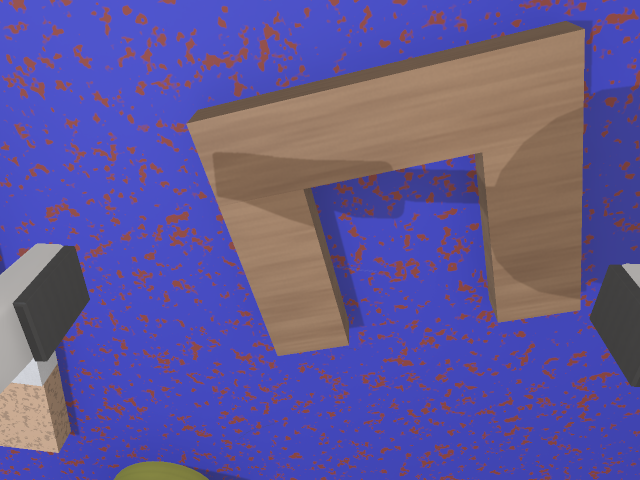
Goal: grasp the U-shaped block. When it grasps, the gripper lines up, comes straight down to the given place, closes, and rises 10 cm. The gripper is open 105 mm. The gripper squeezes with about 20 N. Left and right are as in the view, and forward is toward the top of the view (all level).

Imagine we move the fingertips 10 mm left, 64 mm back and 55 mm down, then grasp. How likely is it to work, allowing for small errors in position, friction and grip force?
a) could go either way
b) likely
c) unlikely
a
